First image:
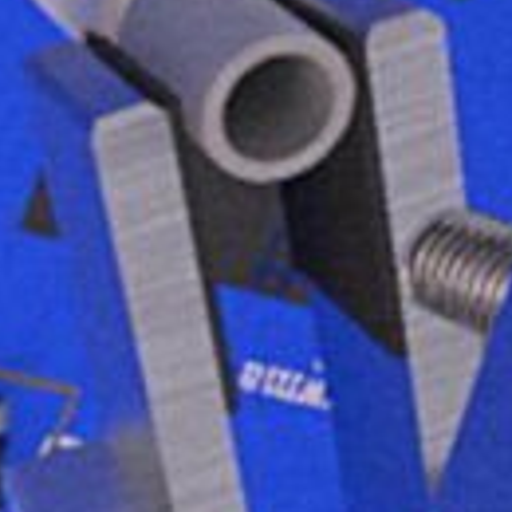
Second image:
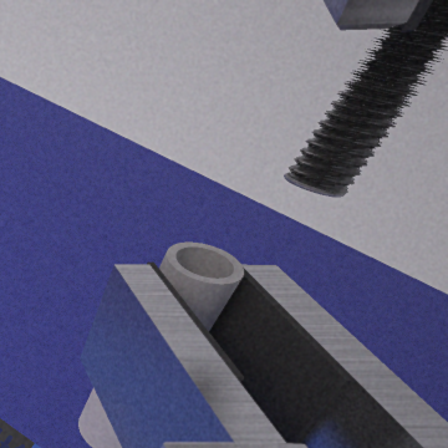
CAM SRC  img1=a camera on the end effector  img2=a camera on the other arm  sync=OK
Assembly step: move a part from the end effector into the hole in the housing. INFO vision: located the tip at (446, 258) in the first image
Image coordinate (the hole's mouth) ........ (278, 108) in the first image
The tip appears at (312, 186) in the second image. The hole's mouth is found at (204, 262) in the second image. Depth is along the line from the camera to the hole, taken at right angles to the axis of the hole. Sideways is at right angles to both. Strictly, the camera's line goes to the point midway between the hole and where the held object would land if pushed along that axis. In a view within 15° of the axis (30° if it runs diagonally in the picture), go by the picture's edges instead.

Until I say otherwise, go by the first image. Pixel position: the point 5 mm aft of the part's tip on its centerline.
(491, 277)
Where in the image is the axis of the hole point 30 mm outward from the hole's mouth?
(462, 269)
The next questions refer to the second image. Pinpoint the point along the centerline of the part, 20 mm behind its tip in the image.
(420, 29)
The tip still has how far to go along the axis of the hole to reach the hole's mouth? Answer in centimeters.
1.81 cm
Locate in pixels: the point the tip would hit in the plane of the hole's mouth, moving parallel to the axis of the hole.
(249, 286)
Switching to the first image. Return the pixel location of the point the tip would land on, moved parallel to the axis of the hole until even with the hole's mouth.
(339, 165)
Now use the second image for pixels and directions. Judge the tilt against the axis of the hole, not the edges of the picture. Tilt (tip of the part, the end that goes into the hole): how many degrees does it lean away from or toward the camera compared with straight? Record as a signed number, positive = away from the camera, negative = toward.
-11°
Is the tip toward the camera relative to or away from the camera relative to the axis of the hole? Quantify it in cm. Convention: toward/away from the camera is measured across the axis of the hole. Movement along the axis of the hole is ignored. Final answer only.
Toward, 0.23 cm
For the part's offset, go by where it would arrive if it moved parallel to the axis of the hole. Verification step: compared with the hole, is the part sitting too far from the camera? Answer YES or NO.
NO
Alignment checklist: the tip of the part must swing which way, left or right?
right
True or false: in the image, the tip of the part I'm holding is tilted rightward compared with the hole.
False
